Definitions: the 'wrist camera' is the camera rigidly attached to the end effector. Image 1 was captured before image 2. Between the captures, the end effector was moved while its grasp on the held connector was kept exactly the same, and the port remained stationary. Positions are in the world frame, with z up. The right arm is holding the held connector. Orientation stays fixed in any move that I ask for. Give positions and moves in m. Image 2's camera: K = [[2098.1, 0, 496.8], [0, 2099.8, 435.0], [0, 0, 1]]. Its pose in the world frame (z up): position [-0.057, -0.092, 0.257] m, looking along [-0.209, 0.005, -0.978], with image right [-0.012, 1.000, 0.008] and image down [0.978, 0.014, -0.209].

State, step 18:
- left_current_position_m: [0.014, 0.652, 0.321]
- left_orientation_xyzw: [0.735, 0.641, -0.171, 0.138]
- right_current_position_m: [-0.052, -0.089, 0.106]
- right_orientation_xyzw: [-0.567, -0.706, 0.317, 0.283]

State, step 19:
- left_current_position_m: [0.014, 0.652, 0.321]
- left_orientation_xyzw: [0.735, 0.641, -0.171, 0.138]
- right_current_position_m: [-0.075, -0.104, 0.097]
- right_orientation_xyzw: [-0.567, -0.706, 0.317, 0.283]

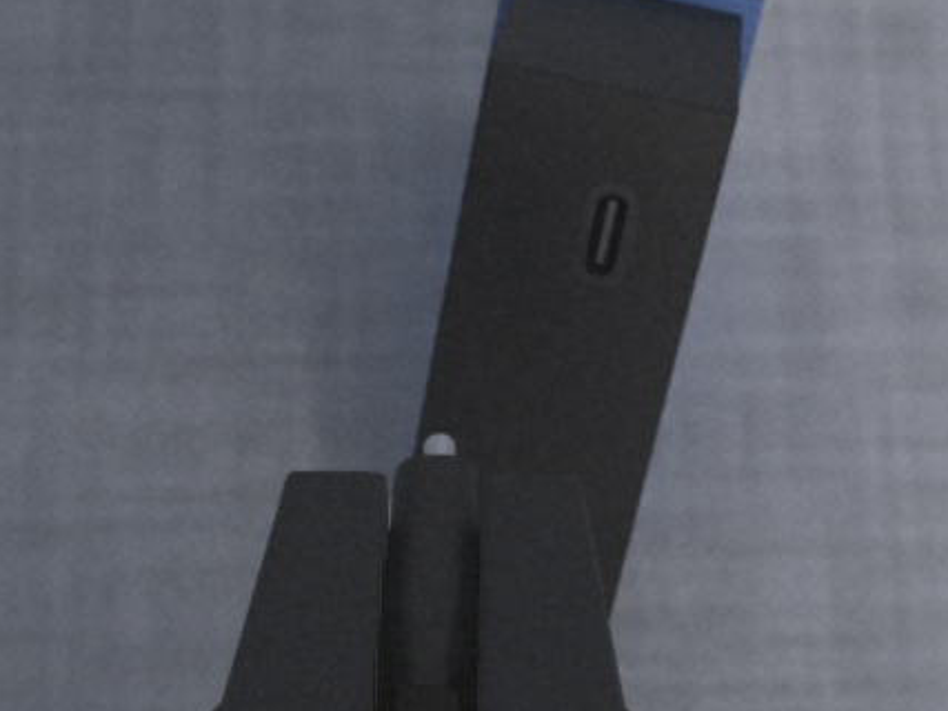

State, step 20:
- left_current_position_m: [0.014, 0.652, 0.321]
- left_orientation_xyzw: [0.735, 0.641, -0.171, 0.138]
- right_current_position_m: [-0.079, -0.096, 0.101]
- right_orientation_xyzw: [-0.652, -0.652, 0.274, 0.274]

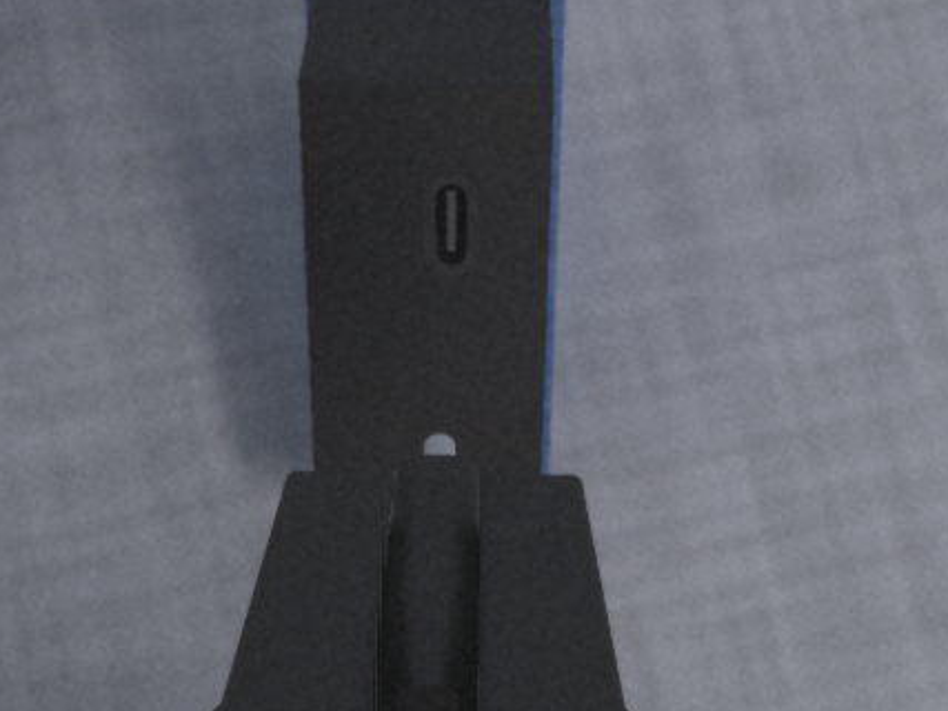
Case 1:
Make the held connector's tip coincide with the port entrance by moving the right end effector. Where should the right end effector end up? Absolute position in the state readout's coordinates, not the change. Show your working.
Now at [-0.079, -0.096, 0.101]
Move by [-0.031, 0.000, -0.030]
x: -0.079 - 0.031 = -0.110
y: -0.096 + 0.000 = -0.096
z: 0.101 - 0.030 = 0.071
Answer: [-0.110, -0.096, 0.071]
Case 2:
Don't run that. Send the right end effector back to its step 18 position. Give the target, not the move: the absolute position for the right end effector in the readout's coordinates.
[-0.052, -0.089, 0.106]
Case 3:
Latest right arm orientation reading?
[-0.652, -0.652, 0.274, 0.274]
